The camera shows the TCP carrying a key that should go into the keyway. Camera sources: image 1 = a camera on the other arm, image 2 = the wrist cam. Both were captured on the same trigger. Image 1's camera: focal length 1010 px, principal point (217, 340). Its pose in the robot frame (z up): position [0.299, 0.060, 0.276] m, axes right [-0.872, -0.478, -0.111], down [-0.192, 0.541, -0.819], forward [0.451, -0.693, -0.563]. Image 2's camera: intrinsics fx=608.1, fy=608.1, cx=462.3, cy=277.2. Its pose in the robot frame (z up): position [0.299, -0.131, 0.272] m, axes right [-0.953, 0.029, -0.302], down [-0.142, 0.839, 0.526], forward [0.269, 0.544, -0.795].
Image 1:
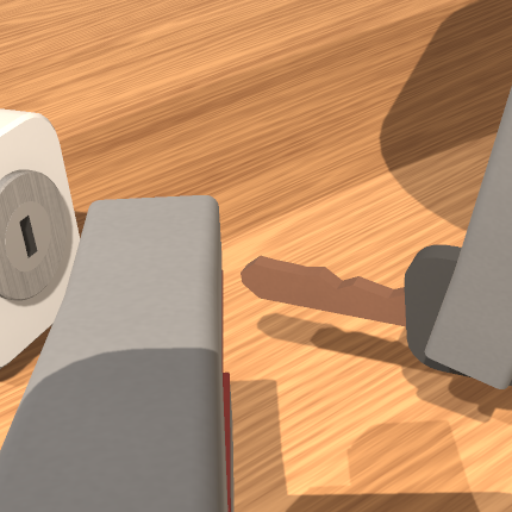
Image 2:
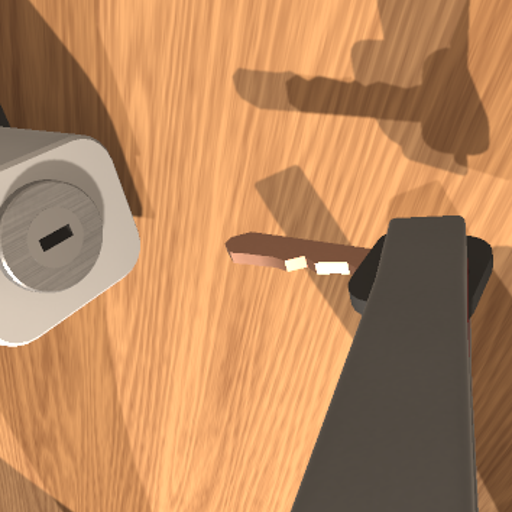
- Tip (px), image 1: (244, 273)
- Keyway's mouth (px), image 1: (28, 236)
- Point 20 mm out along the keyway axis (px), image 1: (114, 252)
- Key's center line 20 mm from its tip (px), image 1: (351, 293)
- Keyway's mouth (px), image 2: (56, 237)
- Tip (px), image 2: (229, 245)
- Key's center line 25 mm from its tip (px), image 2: (341, 262)
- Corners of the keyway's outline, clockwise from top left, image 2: (38, 240), (68, 223), (73, 235), (43, 252)
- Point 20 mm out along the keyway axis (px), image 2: (129, 249)
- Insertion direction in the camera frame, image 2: [-0.95, -0.14, 0.27]
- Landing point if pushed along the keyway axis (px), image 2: (57, 219)
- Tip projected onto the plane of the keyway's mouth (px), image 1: (41, 236)

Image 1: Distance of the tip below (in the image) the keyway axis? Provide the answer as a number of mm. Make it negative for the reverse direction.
-1

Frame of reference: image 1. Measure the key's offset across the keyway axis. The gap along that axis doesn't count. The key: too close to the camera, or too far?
Too far

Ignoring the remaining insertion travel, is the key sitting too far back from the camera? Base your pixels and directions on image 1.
Yes.

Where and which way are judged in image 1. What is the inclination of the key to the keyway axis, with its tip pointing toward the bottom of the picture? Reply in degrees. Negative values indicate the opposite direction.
0

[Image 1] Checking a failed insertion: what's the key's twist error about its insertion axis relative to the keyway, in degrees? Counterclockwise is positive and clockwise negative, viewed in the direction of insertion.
5°

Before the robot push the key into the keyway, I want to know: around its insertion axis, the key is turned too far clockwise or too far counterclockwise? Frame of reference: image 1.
Too far counterclockwise
